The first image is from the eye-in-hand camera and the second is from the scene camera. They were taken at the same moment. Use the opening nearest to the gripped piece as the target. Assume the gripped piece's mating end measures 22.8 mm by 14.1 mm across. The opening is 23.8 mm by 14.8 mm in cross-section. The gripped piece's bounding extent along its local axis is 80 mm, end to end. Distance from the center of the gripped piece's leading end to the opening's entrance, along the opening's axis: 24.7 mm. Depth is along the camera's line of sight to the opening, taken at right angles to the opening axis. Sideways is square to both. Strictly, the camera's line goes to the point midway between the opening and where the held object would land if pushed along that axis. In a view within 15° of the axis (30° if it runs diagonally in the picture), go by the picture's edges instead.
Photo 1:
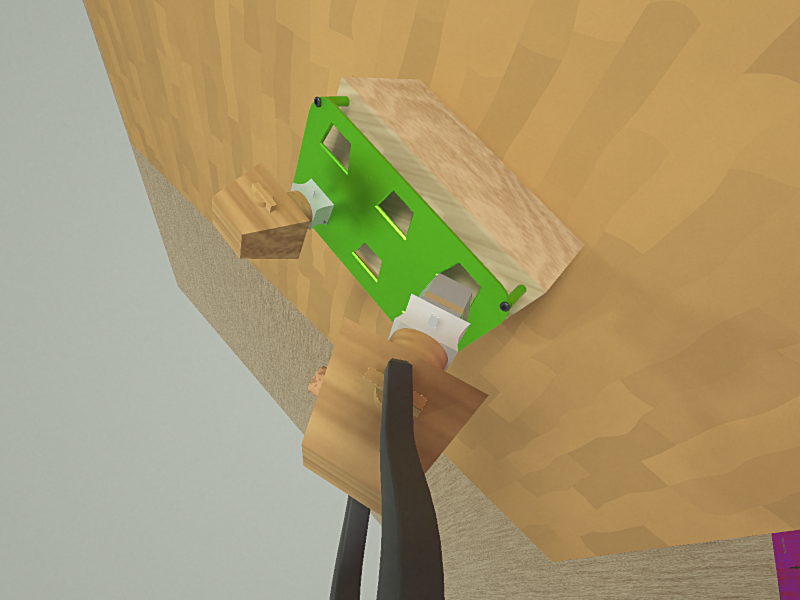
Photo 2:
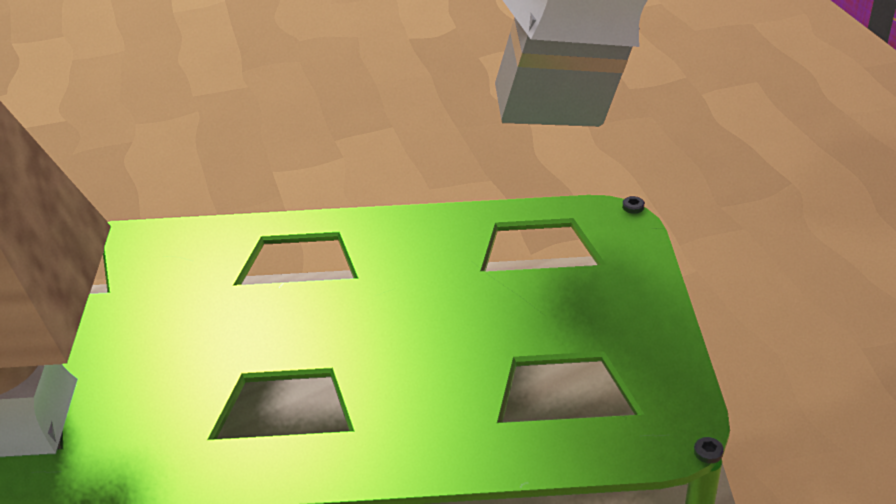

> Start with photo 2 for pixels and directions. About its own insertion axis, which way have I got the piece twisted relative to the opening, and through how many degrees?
Counterclockwise, through 15 degrees.

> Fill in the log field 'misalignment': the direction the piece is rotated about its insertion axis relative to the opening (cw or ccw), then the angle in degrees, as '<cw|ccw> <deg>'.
ccw 15

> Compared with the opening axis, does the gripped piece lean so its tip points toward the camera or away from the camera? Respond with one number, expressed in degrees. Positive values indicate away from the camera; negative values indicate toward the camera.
-2

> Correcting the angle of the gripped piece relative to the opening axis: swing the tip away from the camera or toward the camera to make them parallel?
Away

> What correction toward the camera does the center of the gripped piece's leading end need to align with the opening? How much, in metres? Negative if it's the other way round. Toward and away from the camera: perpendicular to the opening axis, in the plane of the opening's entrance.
+0.0133

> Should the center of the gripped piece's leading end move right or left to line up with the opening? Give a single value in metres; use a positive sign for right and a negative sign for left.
+0.0004

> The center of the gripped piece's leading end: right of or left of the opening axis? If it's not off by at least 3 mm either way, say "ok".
ok
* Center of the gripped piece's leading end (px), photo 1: (450, 292)
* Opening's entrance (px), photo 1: (460, 283)
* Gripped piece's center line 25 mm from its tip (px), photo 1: (428, 333)
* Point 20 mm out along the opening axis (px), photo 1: (438, 301)
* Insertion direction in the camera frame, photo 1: [0.63, -0.43, 0.64]
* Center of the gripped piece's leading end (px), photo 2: (539, 106)
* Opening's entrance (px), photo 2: (538, 243)
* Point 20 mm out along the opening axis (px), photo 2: (540, 163)
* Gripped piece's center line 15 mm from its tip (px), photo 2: (561, 41)
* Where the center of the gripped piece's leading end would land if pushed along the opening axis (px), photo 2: (537, 205)
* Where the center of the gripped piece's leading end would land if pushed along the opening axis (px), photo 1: (478, 270)

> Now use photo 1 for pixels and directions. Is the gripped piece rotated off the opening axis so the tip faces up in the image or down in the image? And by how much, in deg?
Up, 16°

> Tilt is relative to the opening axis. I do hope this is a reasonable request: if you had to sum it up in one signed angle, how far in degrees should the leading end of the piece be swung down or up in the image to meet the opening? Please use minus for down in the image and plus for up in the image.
-16°
